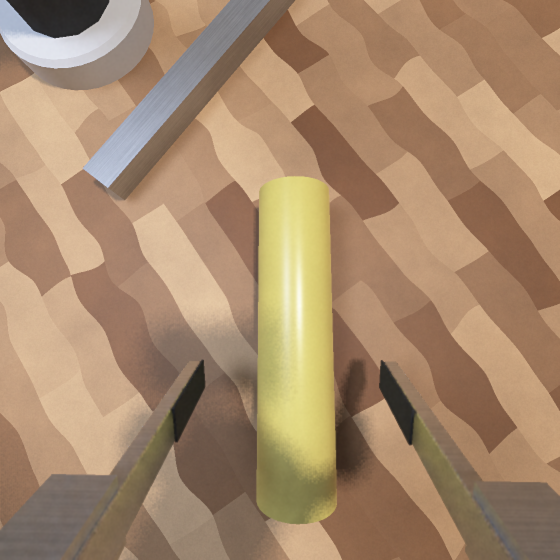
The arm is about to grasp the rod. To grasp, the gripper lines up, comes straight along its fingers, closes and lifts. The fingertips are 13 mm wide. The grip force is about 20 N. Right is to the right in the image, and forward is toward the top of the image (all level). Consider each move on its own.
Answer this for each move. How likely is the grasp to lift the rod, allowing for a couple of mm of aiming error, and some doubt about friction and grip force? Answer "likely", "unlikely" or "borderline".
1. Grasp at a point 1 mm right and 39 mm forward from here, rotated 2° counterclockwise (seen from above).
borderline
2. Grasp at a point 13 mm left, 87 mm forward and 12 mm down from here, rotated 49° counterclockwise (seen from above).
unlikely
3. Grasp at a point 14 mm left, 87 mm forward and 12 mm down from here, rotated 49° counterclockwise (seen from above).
unlikely
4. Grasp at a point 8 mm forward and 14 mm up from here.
unlikely
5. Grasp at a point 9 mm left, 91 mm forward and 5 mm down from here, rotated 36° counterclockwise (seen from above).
unlikely
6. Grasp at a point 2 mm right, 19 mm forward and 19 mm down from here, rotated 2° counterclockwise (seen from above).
likely
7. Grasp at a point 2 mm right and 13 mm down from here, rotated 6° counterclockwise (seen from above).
likely
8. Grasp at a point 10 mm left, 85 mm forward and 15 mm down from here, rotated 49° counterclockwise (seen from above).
unlikely
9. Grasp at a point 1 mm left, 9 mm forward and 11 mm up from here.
unlikely
